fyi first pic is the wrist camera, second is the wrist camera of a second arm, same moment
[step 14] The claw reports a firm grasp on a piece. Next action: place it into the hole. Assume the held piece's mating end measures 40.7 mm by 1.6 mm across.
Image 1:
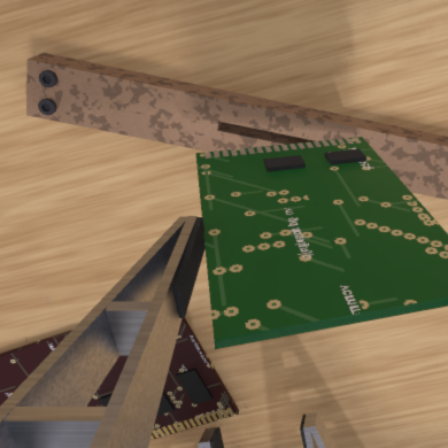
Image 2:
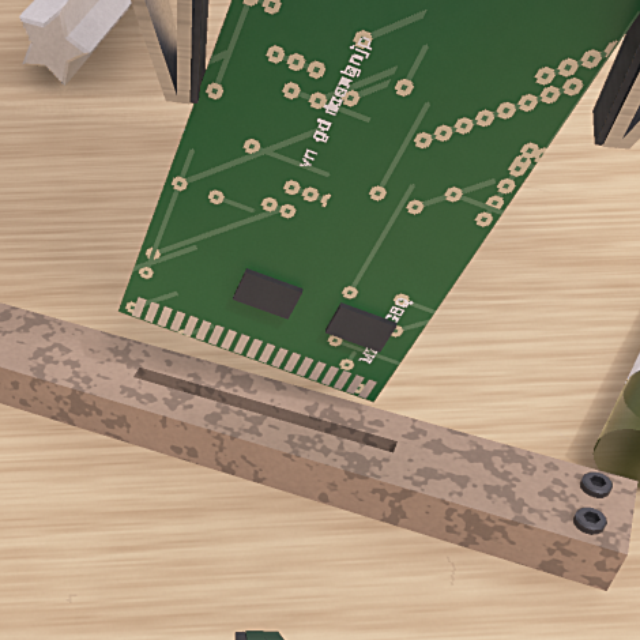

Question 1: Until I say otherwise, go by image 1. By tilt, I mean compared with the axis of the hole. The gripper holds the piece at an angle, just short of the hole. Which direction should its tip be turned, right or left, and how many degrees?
Right, 15 degrees
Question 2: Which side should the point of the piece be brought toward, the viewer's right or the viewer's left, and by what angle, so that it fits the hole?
The viewer's right, 15°
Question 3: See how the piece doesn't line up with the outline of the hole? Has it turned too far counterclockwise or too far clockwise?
counterclockwise
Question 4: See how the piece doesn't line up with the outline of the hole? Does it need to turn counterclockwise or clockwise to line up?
clockwise
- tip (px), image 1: (282, 147)
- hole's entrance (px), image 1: (297, 142)
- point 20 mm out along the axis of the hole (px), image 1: (291, 174)
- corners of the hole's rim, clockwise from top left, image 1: (218, 121), (377, 153), (375, 162), (217, 130)
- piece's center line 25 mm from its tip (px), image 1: (303, 192)
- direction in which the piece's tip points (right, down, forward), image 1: [-0.27, -0.36, 0.90]
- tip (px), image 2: (247, 354)
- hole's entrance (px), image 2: (261, 408)
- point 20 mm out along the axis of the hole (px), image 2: (276, 303)
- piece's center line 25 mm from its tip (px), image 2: (316, 221)
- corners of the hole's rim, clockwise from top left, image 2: (139, 367), (397, 441), (393, 452), (133, 377)
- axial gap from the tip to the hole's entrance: 8.5 mm
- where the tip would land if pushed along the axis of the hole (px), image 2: (242, 397)
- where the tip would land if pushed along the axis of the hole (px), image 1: (285, 135)
